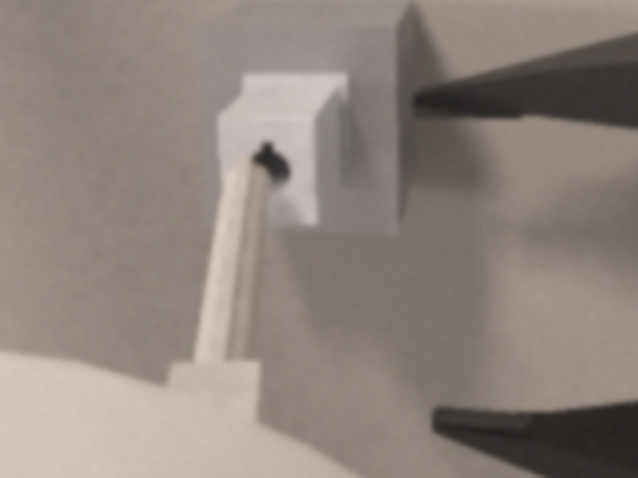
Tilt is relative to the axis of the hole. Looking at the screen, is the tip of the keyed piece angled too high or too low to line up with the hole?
Too high

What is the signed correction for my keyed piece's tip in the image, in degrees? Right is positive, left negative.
8°

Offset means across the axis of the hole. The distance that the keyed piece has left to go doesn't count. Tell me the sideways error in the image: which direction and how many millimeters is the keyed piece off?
Left, 2.1 mm

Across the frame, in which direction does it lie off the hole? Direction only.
left

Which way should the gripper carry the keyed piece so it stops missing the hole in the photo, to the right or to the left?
It should carry it to the right.
